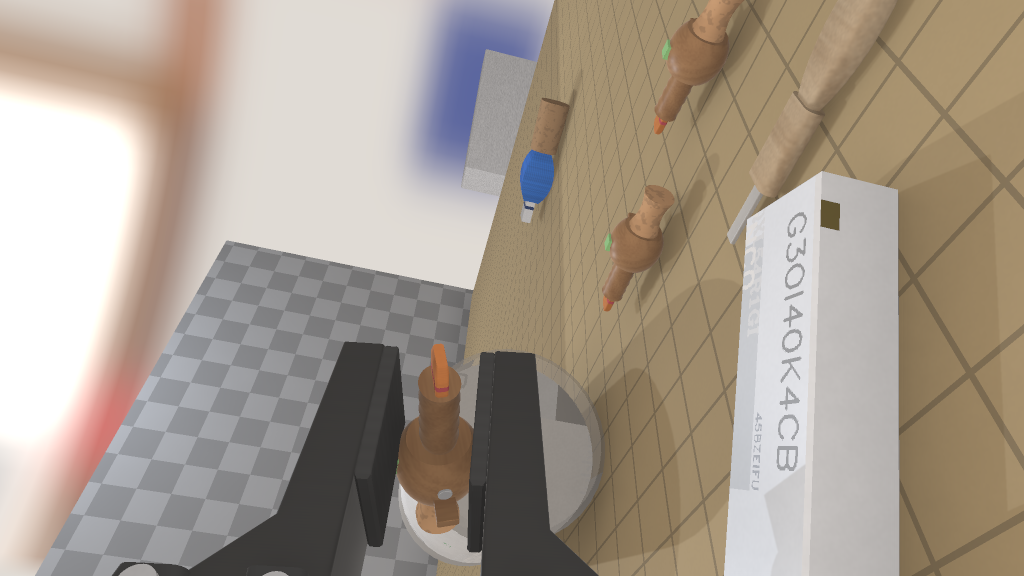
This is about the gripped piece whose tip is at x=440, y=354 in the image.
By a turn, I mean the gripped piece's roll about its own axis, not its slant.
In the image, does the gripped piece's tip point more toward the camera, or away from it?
Toward
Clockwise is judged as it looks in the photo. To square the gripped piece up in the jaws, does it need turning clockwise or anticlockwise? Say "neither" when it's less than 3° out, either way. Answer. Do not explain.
Clockwise
